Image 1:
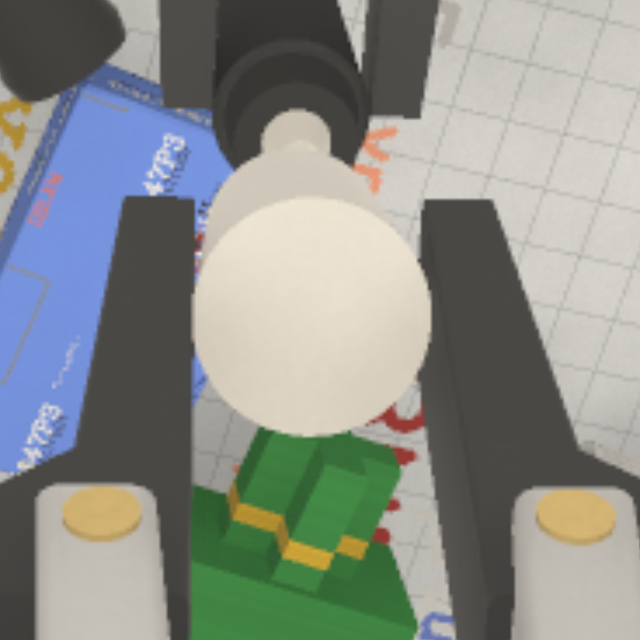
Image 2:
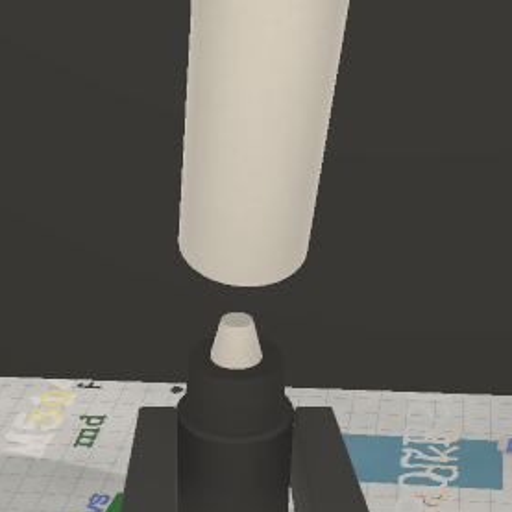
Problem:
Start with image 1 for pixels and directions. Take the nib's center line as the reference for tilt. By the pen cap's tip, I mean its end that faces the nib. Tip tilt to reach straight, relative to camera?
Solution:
14.9° toward the camera.

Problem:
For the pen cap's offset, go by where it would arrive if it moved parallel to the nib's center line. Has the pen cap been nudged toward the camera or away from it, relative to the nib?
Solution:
Away from it

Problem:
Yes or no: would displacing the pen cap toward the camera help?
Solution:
Yes

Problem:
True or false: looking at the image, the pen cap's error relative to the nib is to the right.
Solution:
False

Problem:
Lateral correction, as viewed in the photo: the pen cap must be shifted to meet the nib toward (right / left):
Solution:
Right
